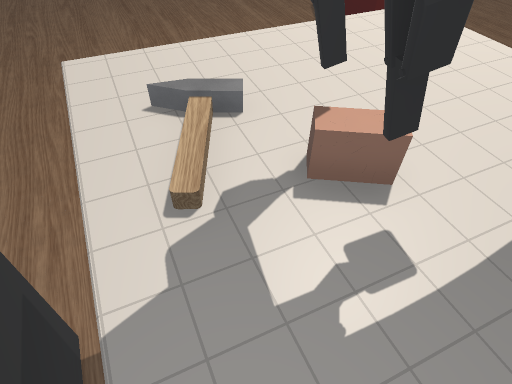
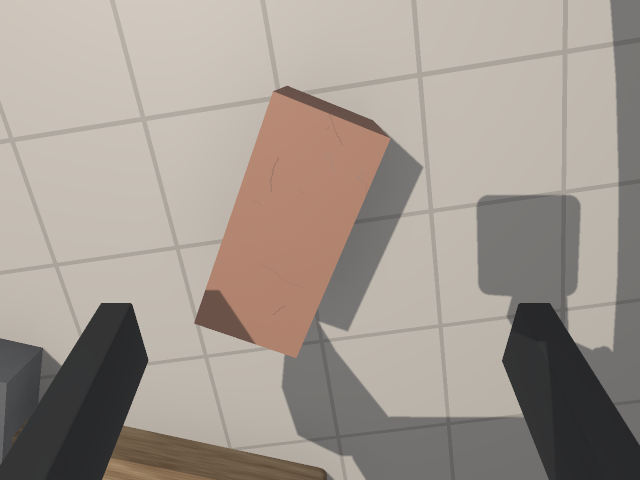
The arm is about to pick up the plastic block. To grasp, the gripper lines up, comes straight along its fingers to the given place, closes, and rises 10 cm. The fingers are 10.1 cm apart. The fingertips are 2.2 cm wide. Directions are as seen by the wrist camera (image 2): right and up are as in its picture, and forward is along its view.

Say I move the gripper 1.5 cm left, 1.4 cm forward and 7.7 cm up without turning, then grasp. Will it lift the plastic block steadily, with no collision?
No.

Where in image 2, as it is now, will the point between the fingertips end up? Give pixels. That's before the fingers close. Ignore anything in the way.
[275, 70]

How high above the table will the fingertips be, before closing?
6.0 cm

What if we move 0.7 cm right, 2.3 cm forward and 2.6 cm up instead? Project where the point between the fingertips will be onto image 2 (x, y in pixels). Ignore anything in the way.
[345, 240]

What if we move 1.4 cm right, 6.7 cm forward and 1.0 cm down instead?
[356, 327]
